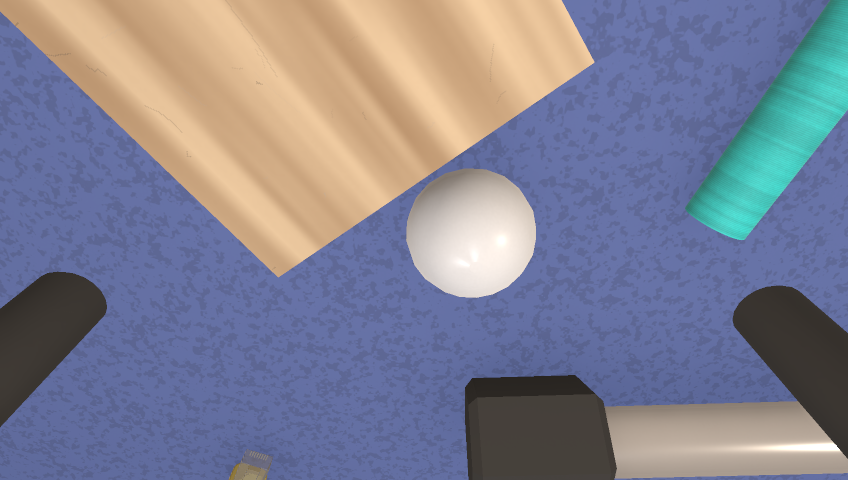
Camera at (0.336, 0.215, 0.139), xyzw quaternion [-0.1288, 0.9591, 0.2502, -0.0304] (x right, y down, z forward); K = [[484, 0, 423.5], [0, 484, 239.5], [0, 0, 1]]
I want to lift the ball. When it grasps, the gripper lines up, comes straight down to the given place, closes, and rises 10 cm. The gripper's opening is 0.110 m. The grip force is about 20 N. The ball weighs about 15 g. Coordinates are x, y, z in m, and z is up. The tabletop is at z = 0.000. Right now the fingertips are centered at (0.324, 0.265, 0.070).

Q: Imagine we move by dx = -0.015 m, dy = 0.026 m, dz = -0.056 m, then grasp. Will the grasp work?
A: No.

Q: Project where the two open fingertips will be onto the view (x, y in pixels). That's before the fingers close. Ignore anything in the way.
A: (269, 267) and (629, 274)
